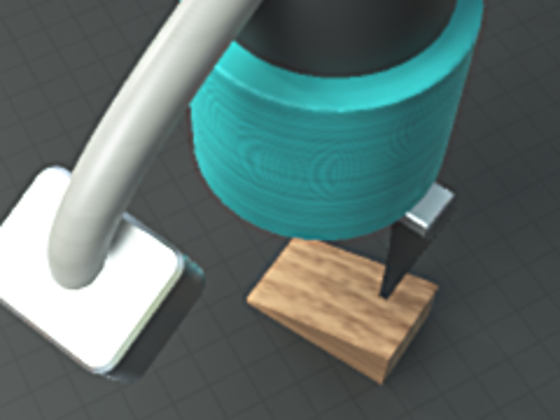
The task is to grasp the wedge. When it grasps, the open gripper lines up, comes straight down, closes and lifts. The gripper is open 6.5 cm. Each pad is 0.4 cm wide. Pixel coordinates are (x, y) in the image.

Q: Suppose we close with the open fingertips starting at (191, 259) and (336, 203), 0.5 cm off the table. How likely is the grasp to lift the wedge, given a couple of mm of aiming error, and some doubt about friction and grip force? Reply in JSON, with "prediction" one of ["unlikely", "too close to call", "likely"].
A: {"prediction": "unlikely"}
